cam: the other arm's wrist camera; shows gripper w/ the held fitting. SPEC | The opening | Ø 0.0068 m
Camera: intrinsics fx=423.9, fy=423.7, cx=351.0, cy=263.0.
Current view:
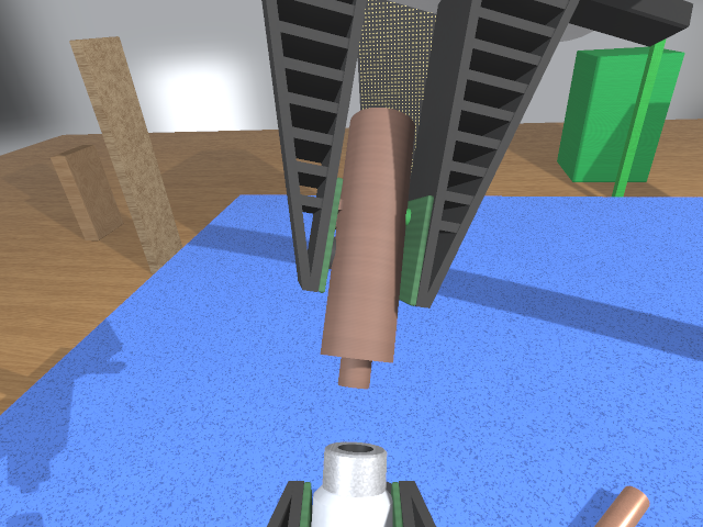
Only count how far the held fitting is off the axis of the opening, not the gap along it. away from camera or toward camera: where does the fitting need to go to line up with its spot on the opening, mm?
toward camera, 4.7 mm

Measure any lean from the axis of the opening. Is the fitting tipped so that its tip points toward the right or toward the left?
Its tip points toward the left.

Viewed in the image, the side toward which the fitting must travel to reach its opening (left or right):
Right

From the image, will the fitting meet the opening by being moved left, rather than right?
No

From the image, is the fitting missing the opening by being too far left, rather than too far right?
Yes
